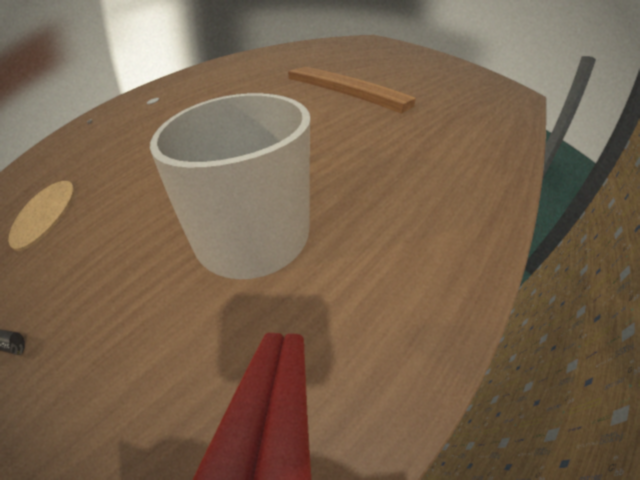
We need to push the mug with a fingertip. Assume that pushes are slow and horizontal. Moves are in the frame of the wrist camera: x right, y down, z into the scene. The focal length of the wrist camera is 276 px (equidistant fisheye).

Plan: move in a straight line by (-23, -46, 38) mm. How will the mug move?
It slides along with almost no turn.

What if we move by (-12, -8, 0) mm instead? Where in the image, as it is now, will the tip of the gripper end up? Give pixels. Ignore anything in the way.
(251, 318)

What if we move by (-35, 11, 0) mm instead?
(197, 359)
